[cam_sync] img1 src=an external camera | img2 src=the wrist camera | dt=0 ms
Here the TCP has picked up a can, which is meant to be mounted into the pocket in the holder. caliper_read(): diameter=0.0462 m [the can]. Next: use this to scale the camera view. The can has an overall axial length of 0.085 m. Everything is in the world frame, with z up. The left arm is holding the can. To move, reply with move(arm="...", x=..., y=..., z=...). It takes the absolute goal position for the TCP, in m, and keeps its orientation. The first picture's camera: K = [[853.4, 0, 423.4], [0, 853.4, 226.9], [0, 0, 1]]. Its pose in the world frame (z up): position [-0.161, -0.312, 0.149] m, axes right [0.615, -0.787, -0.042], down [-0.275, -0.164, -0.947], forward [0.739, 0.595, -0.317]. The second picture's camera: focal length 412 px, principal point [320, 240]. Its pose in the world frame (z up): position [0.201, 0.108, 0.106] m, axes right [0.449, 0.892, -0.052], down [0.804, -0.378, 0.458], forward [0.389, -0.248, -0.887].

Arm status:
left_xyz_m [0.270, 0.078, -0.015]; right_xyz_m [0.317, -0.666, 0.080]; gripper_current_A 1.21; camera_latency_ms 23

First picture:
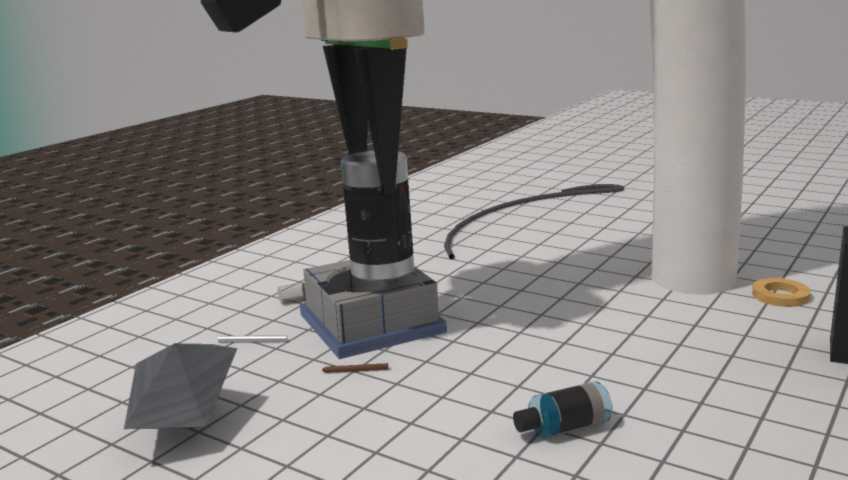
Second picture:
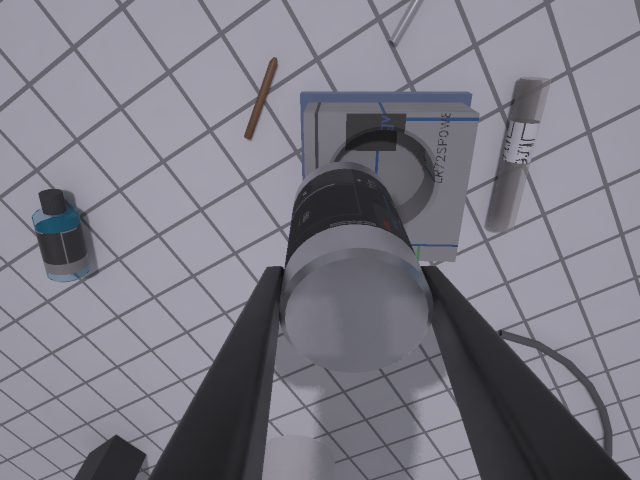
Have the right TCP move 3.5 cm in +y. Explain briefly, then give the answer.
Now at [0.317, -0.666, 0.080]
Move by [0.000, 0.035, 0.000]
x: 0.317 + 0.000 = 0.317
y: -0.666 + 0.035 = -0.631
z: 0.080 + 0.000 = 0.080
Final answer: move(arm="right", x=0.317, y=-0.631, z=0.080)
